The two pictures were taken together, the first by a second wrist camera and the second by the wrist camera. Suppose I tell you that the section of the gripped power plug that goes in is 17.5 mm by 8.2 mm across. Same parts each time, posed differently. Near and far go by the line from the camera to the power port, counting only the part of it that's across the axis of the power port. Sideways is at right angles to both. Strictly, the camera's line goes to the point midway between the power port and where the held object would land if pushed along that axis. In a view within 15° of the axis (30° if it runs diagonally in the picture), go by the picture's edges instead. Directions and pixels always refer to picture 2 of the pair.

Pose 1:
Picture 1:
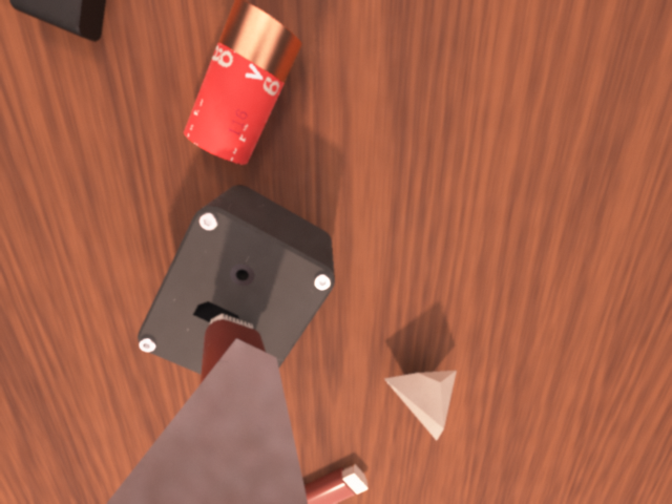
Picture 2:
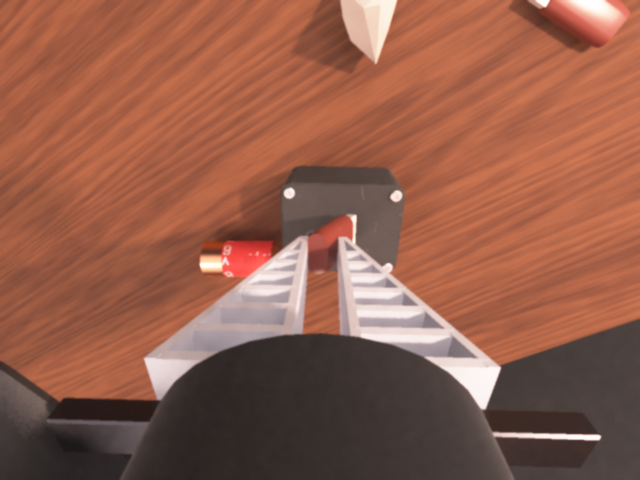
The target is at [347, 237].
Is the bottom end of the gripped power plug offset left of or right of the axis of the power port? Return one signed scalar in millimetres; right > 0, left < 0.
0.9
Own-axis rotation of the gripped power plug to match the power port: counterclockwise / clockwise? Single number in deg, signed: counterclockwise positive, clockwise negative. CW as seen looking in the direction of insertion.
-2
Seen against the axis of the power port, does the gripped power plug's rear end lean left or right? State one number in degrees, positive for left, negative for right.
17
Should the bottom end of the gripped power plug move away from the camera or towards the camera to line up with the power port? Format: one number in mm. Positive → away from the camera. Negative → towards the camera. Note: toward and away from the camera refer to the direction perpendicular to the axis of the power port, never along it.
6.7
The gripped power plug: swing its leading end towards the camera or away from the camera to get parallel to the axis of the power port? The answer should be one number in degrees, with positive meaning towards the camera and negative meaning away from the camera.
11
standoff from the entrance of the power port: 2.8 mm

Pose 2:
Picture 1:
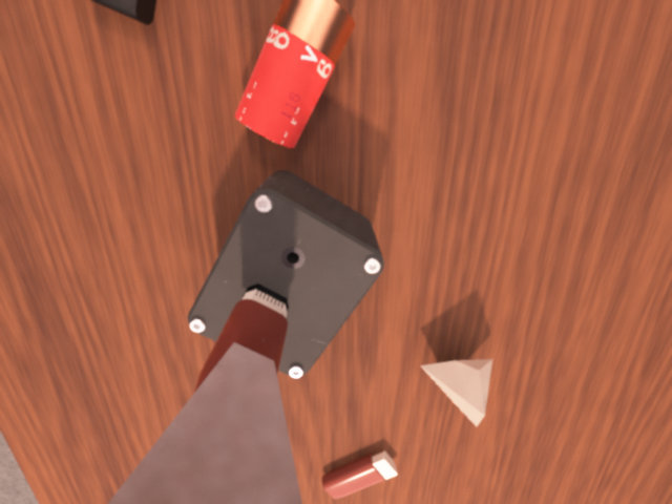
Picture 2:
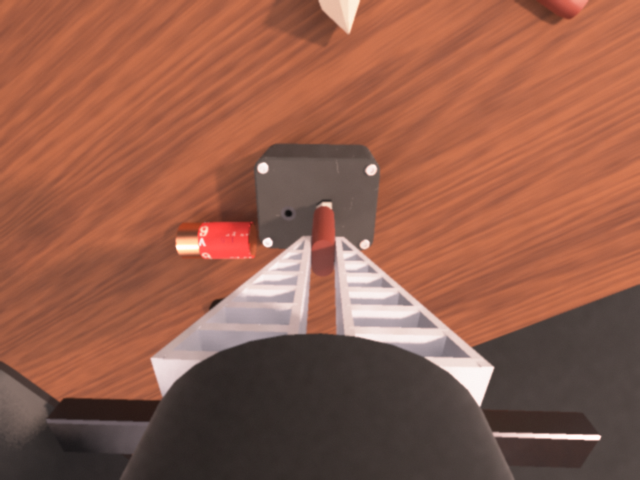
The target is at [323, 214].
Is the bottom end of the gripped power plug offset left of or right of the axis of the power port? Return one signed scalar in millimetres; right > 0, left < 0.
0.0
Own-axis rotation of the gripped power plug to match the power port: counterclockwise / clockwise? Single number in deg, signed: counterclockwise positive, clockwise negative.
0
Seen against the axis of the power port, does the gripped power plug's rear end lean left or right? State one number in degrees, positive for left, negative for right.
0
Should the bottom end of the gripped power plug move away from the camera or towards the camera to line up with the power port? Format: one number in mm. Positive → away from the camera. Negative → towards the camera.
0.0
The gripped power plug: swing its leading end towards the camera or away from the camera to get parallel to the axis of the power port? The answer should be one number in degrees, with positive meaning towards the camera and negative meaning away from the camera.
0
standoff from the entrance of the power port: 4.1 mm

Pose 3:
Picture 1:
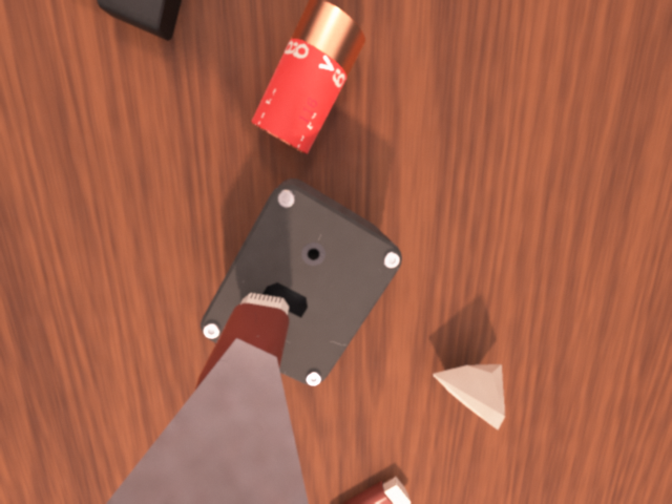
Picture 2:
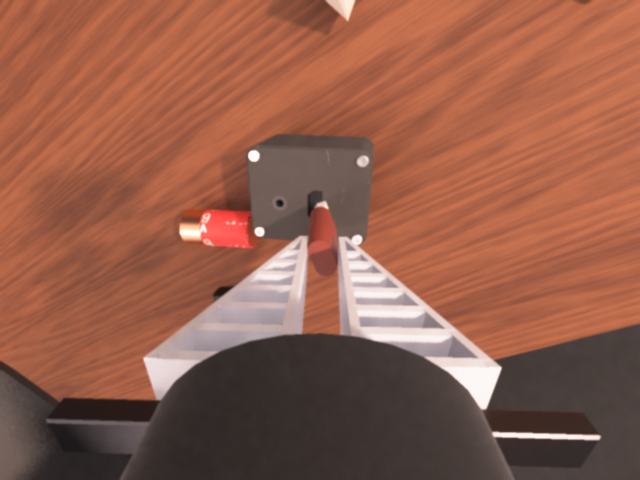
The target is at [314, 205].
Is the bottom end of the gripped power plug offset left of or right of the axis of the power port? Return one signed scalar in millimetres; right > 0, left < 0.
7.2
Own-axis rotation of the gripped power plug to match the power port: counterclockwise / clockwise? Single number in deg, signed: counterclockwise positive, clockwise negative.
-21
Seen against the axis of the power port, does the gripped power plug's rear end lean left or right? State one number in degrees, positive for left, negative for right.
-8
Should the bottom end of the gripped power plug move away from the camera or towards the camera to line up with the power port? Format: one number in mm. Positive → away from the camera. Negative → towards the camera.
-3.4
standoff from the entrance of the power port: 1.1 mm

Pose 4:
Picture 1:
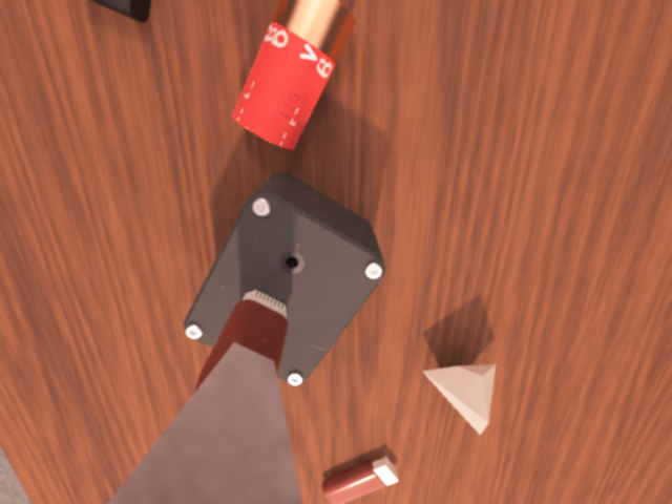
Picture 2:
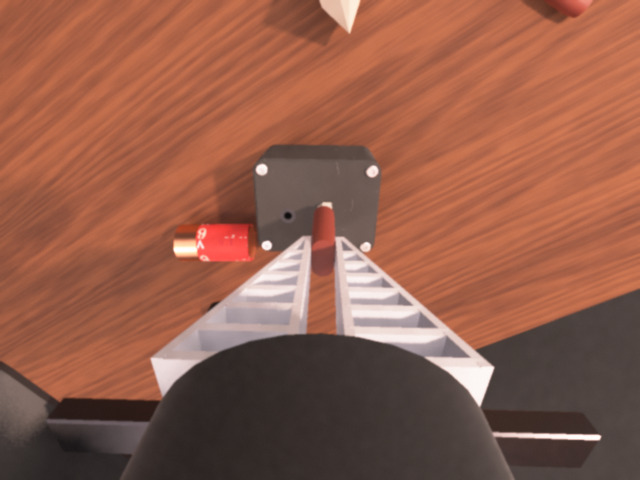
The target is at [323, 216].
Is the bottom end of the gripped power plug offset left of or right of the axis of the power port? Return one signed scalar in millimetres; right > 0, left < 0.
0.0
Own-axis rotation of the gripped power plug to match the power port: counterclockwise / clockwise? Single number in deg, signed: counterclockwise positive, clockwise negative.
0
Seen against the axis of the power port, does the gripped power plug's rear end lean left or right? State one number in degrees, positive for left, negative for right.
0
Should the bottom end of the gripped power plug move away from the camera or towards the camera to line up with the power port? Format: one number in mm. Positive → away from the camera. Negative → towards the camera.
0.0
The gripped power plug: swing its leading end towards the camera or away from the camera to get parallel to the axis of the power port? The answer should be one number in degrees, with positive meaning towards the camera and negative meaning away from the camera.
0
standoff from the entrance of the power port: 0.2 mm

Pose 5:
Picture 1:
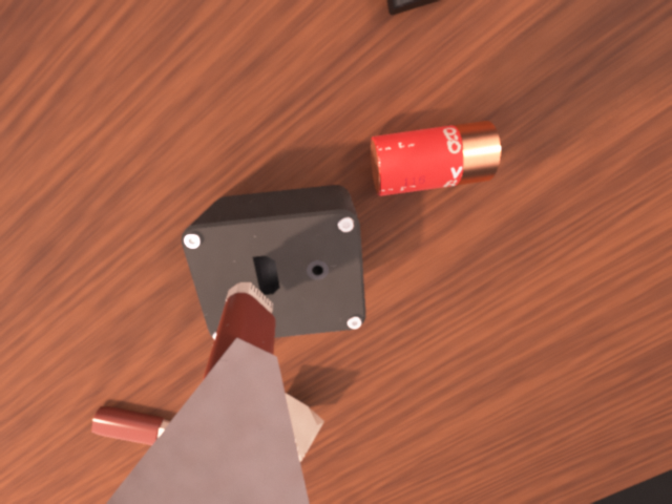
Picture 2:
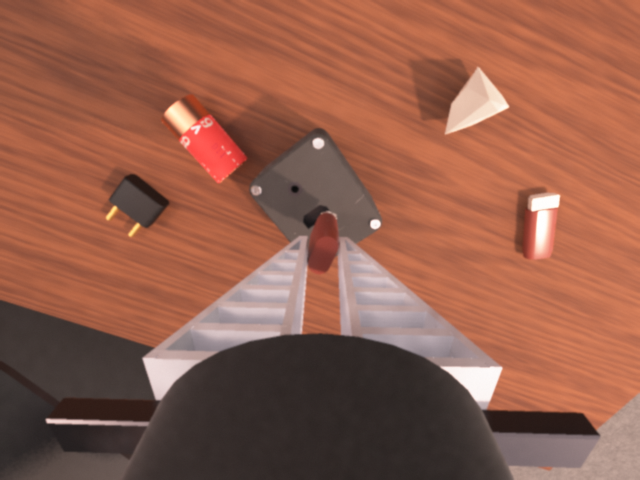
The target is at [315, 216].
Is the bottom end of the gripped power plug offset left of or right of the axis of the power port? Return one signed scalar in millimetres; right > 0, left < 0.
4.9
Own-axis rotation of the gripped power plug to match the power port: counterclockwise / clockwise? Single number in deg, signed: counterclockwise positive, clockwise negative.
-31
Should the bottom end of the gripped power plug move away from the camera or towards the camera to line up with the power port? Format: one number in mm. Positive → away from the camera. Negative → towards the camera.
-1.1
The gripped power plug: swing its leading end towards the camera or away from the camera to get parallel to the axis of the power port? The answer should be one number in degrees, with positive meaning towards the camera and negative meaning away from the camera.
5
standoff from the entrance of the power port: 11.9 mm
